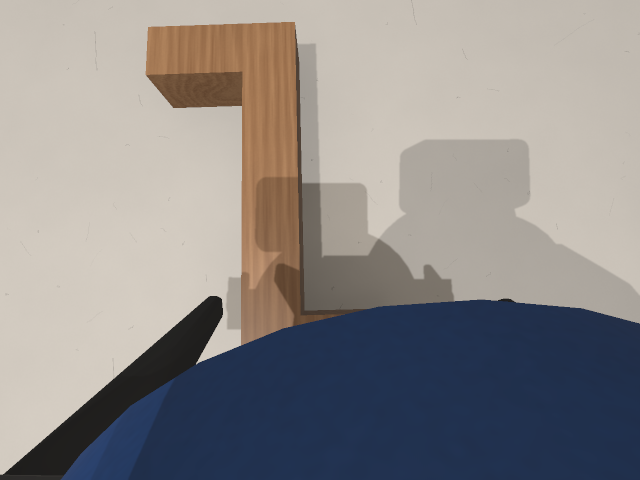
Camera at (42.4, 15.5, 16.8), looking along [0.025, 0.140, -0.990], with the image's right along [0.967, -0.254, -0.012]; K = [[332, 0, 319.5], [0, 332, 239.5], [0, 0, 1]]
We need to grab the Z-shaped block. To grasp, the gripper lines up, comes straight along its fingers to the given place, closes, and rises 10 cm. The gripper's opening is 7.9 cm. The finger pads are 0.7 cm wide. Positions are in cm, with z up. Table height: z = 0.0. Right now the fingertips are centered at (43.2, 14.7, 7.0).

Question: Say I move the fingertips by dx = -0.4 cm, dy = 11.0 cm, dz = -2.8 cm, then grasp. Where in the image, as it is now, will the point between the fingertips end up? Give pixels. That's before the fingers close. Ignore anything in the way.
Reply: (272, 48)

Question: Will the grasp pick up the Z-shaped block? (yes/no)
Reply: no

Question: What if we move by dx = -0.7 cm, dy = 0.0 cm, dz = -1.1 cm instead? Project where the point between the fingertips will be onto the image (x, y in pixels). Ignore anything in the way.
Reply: (332, 311)

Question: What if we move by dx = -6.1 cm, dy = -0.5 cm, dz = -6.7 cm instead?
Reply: (224, 341)
